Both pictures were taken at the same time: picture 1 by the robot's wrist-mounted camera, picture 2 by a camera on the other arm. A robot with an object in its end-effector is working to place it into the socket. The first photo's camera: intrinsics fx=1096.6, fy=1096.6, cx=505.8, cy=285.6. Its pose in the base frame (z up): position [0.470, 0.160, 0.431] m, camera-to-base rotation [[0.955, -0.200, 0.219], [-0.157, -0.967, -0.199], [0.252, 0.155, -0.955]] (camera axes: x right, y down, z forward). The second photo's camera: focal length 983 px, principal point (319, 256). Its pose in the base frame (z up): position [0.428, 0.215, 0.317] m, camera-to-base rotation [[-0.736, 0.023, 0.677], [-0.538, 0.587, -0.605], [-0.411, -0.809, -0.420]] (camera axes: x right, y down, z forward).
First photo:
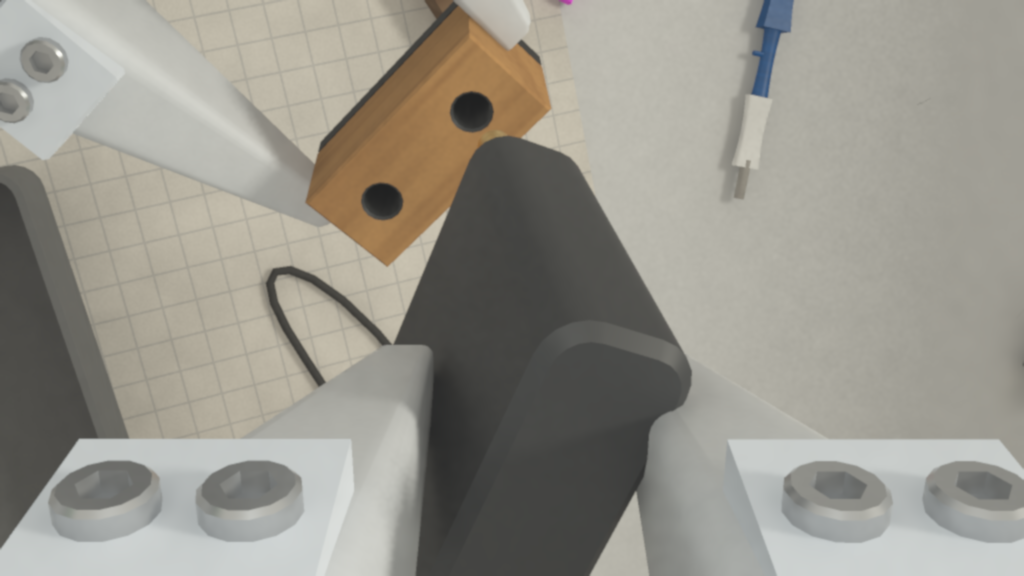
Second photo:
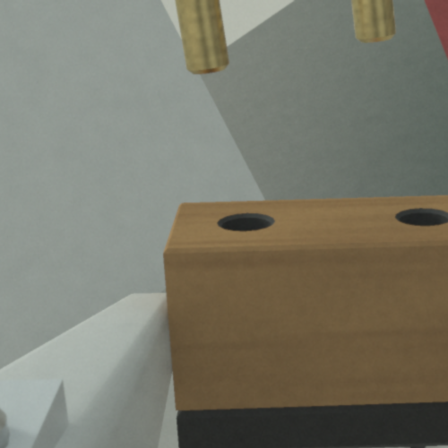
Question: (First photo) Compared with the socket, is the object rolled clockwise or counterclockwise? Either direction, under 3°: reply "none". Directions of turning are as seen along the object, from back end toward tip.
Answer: counterclockwise
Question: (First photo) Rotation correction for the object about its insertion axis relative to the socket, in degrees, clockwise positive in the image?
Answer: +21
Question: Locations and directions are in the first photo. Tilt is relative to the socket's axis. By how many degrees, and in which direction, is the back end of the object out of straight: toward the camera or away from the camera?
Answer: 3°, toward the camera
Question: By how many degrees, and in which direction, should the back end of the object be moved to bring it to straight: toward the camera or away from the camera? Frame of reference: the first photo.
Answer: 3°, away from the camera
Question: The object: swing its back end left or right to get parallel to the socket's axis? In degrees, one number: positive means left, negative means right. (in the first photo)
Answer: 6
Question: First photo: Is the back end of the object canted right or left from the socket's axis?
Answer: right
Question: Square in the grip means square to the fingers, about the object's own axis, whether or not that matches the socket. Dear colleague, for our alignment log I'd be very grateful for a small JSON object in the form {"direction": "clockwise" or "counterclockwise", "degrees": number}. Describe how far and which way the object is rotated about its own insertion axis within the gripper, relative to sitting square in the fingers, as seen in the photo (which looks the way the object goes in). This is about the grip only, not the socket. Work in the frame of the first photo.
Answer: {"direction": "clockwise", "degrees": 23}
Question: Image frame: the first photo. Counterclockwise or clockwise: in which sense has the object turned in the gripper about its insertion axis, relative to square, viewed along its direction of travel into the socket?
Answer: Clockwise
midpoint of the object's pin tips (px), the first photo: (466, 210)
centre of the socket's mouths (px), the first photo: (426, 157)
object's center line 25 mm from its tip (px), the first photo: (492, 299)
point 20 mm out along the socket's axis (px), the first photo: (423, 221)
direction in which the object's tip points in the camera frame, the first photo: [-0.15, -0.45, 0.88]
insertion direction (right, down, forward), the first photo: [-0.05, -0.51, 0.86]
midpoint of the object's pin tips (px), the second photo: (295, 55)
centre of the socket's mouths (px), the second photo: (335, 219)
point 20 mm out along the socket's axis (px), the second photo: (332, 28)
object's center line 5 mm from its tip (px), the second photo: (288, 6)
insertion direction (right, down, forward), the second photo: [0.02, 0.94, 0.35]
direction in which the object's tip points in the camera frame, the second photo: [0.13, 0.94, 0.32]
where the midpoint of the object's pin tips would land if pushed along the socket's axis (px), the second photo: (299, 208)
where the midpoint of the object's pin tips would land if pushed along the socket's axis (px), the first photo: (464, 157)
